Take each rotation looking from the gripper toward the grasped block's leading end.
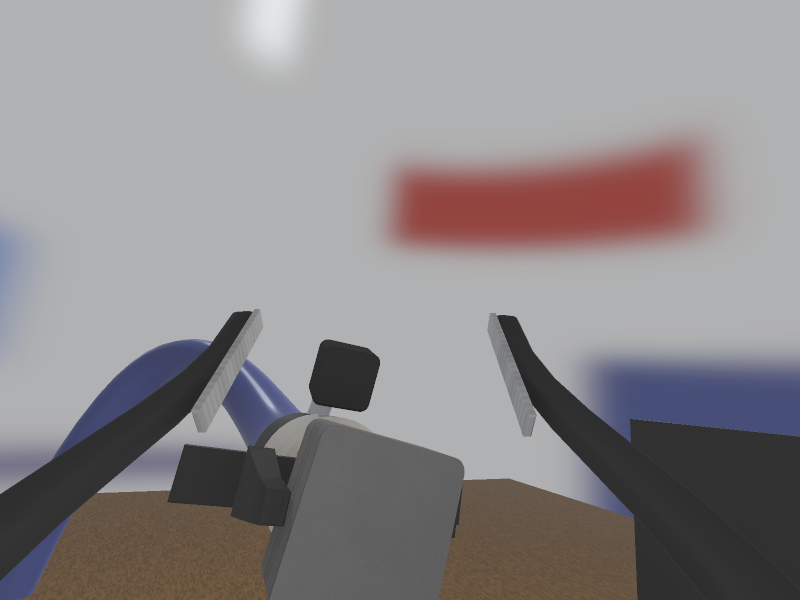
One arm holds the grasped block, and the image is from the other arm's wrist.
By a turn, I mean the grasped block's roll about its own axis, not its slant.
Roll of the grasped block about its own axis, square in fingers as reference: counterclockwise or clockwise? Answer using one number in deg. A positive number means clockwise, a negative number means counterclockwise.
-6
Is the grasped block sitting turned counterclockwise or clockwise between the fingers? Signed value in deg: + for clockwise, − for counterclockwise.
-6
